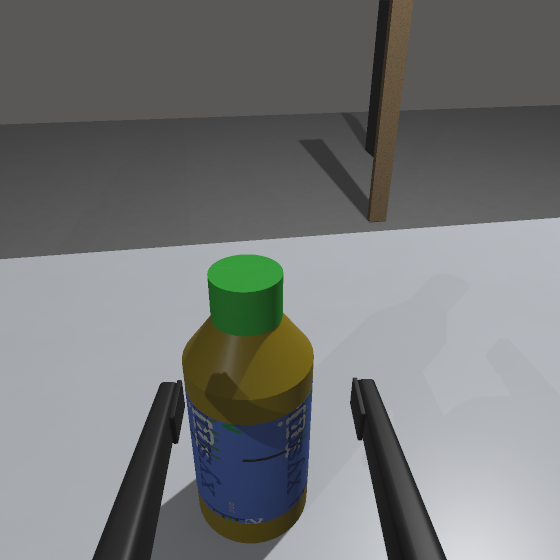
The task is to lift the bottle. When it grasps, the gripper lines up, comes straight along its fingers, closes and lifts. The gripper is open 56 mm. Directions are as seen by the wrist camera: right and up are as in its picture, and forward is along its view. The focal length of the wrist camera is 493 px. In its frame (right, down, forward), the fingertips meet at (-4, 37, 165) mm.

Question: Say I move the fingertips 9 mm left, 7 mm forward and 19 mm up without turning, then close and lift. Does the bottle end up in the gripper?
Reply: No

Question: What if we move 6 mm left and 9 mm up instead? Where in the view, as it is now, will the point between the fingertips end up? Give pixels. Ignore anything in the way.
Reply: (250, 365)

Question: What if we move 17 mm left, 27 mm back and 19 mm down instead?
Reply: (202, 482)

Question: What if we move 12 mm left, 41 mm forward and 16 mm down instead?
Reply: (241, 407)

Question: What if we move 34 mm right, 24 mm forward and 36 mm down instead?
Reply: (357, 470)
